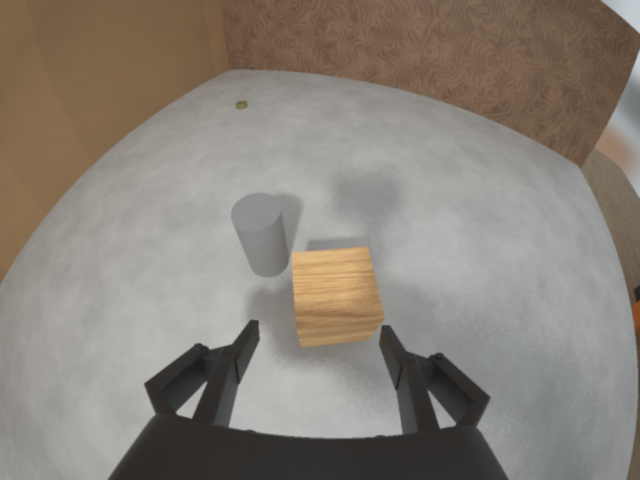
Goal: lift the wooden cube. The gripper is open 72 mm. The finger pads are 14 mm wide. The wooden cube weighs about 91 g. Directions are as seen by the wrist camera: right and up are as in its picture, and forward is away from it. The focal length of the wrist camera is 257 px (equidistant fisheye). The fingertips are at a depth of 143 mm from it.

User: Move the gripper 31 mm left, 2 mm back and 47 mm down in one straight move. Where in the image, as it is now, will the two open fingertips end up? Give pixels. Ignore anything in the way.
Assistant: (218, 390) and (326, 402)

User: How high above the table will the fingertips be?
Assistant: 25 mm

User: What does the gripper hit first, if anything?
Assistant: Nothing
